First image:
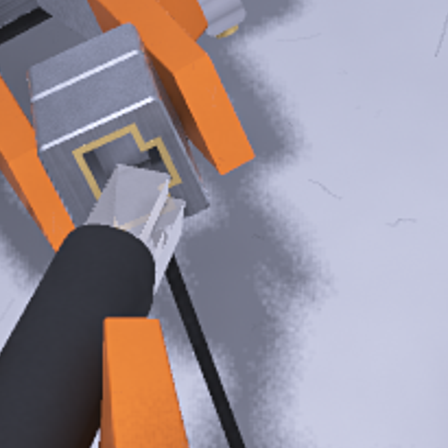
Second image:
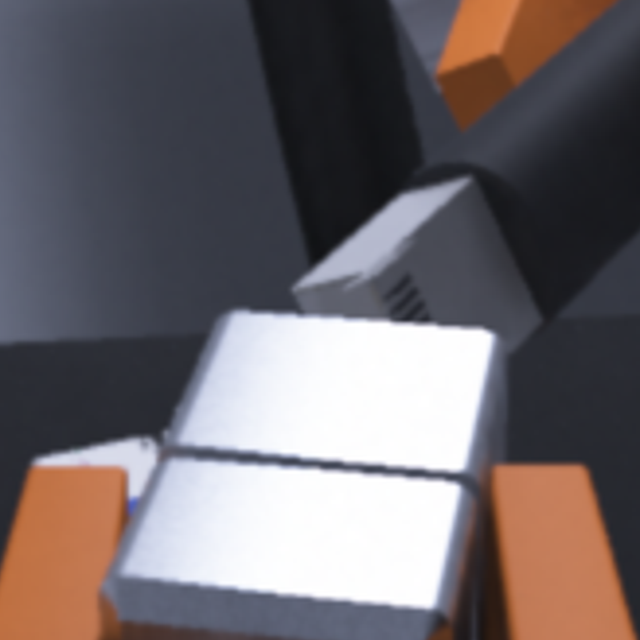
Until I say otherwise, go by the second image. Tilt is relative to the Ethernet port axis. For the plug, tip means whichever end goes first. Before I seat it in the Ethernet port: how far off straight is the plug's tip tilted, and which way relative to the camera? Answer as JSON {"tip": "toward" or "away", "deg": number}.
{"tip": "away", "deg": 10}
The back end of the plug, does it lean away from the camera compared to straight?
No
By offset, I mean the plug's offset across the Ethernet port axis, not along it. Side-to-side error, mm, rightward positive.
-1.5 mm
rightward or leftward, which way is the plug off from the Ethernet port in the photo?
leftward
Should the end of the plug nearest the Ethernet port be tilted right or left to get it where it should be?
right
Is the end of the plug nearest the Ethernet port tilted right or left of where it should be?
left
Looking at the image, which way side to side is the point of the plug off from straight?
Left
